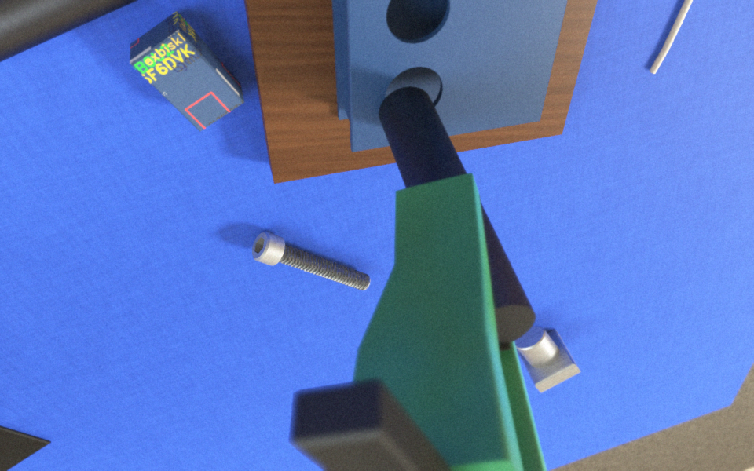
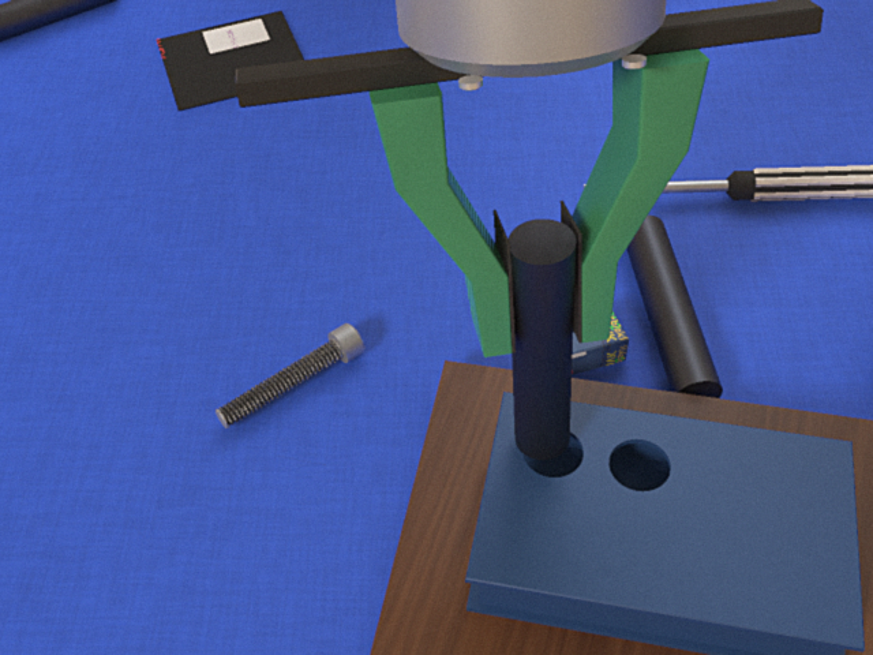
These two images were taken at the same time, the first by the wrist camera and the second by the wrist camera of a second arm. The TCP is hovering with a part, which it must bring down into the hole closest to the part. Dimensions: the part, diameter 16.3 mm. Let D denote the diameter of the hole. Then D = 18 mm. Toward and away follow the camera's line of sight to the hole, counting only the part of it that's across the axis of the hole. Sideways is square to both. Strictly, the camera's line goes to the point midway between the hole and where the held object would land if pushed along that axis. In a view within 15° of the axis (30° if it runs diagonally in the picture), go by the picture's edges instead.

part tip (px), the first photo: (405, 109)
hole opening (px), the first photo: (414, 94)
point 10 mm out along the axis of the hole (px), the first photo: (424, 112)
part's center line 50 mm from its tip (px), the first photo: (457, 230)
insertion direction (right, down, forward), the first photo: [-0.26, -0.69, 0.68]
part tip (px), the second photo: (542, 437)
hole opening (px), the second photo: (553, 451)
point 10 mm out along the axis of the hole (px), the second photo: (554, 432)
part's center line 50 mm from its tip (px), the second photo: (541, 323)
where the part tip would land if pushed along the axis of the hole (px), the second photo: (541, 440)
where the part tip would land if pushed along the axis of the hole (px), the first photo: (403, 106)
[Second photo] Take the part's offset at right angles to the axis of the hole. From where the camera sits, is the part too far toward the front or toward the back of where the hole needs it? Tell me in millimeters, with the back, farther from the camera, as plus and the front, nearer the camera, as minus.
+3.5 mm
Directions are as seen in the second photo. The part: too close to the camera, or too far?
Too far
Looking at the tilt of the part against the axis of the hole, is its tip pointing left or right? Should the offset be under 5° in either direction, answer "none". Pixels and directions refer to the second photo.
none
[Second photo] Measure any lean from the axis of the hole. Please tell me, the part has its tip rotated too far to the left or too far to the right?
Too far to the right.
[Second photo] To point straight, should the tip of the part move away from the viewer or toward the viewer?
away
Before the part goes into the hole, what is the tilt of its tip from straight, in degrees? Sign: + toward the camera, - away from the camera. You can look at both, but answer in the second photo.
+2°
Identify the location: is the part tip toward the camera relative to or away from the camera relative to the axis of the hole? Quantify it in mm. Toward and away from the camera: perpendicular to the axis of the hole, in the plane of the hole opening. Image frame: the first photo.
away, 2.0 mm
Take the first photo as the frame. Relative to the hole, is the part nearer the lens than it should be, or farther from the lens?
Farther
